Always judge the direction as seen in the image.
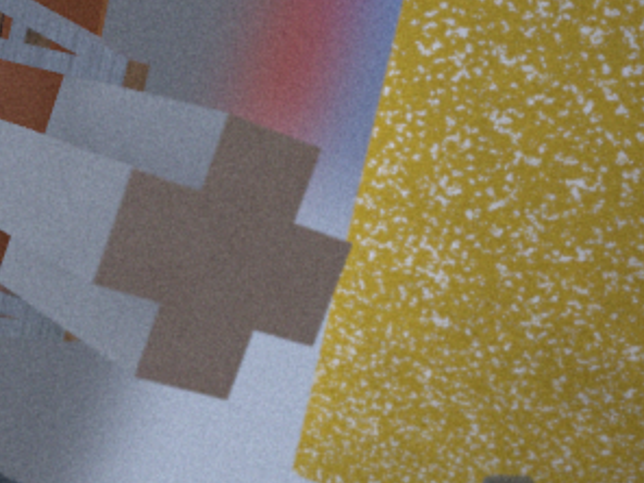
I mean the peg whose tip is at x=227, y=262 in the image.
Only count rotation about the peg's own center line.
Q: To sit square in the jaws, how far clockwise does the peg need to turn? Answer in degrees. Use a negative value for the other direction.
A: -6
